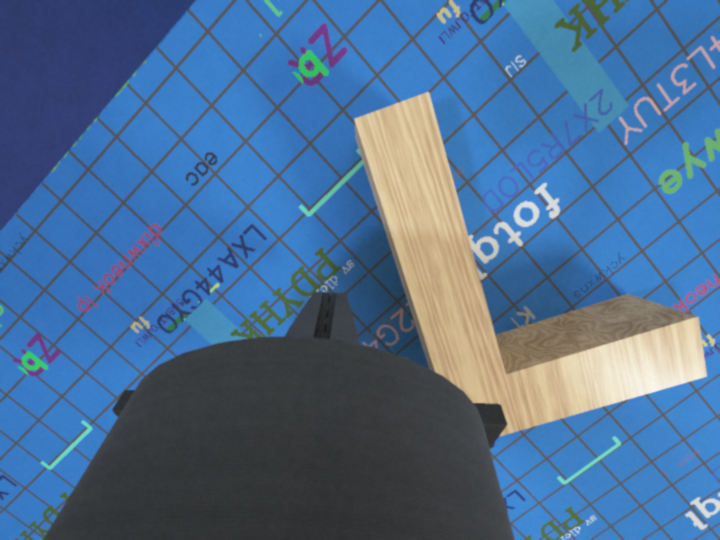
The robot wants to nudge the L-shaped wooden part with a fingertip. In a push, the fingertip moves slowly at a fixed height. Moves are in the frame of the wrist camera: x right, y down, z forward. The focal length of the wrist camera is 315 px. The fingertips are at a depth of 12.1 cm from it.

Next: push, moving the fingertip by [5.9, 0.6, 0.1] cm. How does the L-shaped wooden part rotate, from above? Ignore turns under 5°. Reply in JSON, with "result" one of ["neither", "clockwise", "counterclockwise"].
{"result": "neither"}
